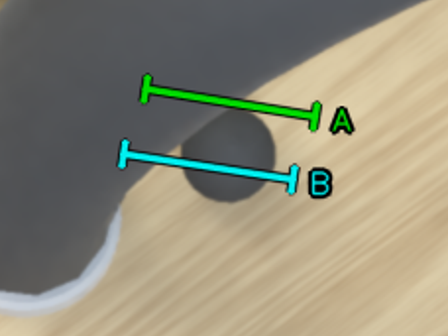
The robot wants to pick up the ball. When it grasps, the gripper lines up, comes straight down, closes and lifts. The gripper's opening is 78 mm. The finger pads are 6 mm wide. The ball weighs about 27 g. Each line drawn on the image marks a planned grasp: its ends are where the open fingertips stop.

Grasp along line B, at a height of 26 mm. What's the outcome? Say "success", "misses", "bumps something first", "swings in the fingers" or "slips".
success
